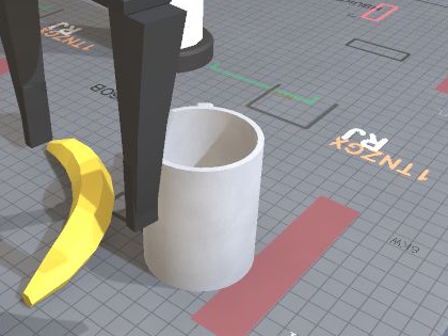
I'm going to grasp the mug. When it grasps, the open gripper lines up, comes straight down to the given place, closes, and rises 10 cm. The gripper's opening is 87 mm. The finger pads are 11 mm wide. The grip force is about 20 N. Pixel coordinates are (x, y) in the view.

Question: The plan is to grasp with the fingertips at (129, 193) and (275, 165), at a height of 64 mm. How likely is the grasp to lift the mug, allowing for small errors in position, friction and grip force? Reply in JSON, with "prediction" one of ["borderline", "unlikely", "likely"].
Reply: {"prediction": "likely"}
